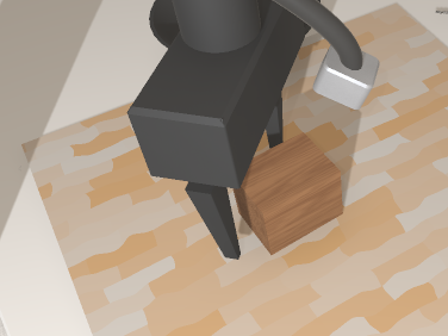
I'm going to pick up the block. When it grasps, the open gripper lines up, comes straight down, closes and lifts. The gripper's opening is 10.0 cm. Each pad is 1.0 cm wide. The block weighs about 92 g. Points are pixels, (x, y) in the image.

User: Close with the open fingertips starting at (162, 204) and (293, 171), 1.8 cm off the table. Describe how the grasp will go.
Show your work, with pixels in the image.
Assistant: Way in: a finger hits the block at (289, 139).
Answer: A finger hits the block on the way in.
